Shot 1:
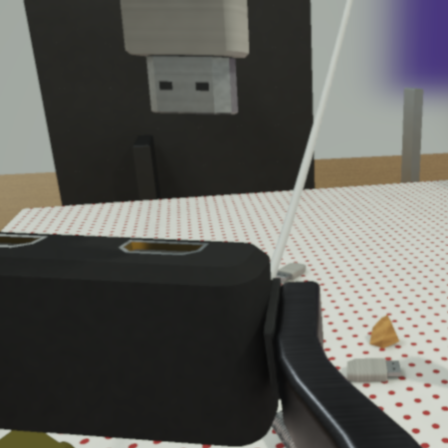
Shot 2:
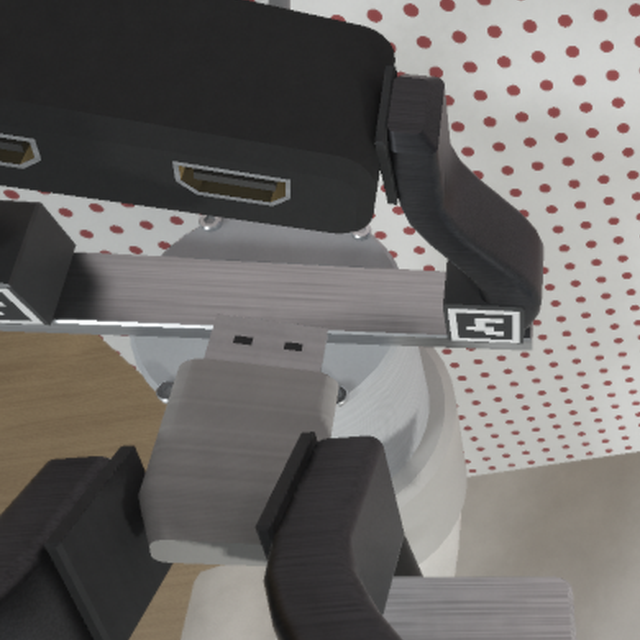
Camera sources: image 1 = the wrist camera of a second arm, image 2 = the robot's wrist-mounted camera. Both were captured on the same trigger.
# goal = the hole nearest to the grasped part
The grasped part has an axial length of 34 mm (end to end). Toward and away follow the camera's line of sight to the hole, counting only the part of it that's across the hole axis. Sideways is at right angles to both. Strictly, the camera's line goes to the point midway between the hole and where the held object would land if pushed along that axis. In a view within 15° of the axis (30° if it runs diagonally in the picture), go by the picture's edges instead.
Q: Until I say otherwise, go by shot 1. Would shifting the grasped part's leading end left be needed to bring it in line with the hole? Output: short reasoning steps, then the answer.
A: Tip at (192, 113), hole at (161, 247)
Gap along the axis ≈ 25.1 mm
Pushed straight in, it lands at (207, 253)
Its miss has a component of 44.7 px right
Scale that way ≈ 5.74 px/mm
Offset = 44.7 / 5.74 = 7.8 mm
Answer: Yes
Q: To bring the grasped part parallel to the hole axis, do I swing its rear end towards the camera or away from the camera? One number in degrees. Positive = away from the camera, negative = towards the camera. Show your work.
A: If it were straight, the grasped part would be seen about 84° from end-on
It's seen about 87° from end-on
Its rear end leans 87 - 84 = 3° away from the camera, so its tip points towards the camera
Answer: -3
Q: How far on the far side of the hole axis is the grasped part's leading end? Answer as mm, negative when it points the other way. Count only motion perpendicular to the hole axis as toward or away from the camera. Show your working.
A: Shot 1: tip at (192, 113), hole at (161, 247)
Shot 2: tip at (273, 330), hole at (234, 185)
Let g be the gap along the axis, d the offset away from shot 1's camera, and s the offset to the right in shot 1
s ≈ 7.8 mm
In shot 1 it looks 21.6 mm out along the axis: 0.94 g + 0.33 d - 0.01 s = 21.6
In shot 2 it looks 17.8 mm out along the axis: 0.73 g - 0.53 d - 0.44 s = 17.8
Solving: g = 25.0 mm, d = -5.6 mm
Answer: -5.6
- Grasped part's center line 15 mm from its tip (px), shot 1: (185, 15)
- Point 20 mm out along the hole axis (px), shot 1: (146, 140)
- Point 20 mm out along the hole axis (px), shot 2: (204, 286)
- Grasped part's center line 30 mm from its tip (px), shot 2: (228, 521)
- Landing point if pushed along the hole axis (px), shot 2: (301, 203)
